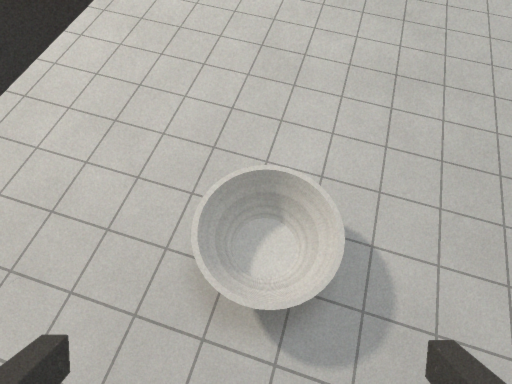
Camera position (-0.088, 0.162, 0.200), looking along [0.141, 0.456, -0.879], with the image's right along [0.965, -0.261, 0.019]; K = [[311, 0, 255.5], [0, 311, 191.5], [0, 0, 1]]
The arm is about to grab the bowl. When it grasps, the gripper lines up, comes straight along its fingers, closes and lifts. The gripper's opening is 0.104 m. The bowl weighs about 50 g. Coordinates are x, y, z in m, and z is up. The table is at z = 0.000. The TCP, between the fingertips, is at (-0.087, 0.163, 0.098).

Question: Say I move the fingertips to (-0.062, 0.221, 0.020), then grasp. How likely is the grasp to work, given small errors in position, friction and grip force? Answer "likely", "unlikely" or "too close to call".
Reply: likely

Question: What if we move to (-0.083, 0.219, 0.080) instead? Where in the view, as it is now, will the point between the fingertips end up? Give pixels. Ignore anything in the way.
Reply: (225, 210)

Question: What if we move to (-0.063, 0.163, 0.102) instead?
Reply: (329, 331)

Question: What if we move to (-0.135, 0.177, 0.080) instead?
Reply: (103, 352)

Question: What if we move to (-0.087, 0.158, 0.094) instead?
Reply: (253, 375)

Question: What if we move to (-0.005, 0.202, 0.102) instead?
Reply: (437, 178)

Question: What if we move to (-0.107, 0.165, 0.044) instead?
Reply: (205, 367)
